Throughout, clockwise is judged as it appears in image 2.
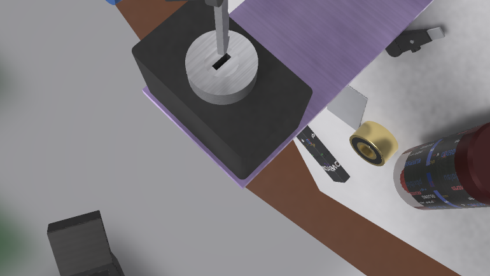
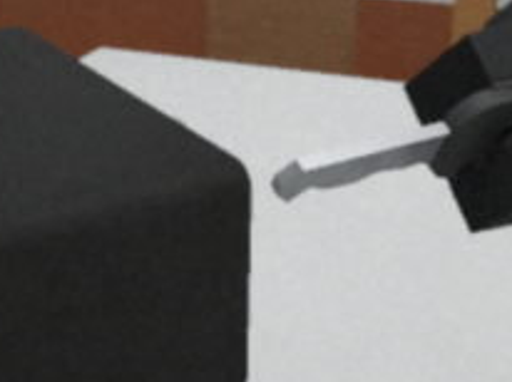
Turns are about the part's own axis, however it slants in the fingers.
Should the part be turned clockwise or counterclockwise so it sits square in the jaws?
Clockwise
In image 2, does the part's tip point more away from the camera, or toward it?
Toward
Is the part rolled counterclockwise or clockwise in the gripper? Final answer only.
Counterclockwise
